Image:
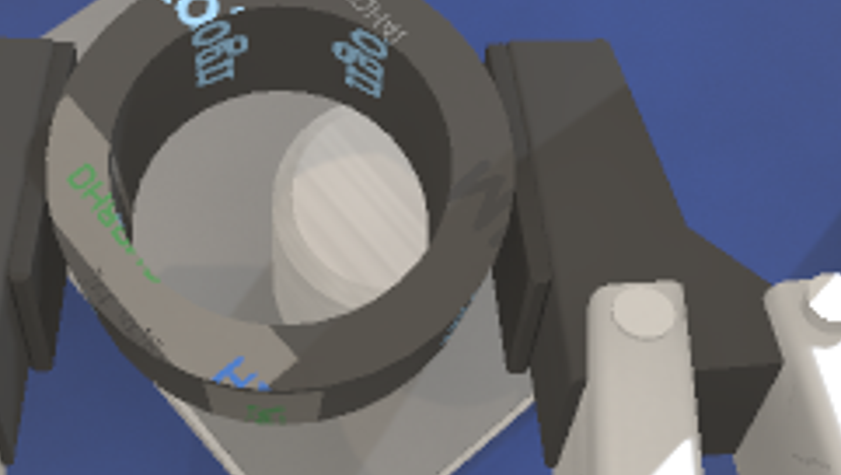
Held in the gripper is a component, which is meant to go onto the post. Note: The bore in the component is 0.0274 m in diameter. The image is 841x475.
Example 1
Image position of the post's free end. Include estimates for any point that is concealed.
(390, 195)
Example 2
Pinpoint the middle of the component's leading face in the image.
(280, 225)
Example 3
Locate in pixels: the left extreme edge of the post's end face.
(293, 182)
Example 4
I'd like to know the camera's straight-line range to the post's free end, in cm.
12.4 cm
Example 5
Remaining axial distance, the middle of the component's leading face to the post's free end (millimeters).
9.2 mm
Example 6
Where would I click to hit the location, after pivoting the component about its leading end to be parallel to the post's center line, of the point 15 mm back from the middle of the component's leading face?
(280, 167)
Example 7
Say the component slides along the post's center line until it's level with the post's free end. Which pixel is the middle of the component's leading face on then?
(280, 254)
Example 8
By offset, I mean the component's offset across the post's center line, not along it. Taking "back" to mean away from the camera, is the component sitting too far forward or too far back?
too far forward
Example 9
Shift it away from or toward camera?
Away
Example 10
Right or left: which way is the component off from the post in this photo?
It's off to the left.
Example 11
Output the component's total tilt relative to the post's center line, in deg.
0.0°
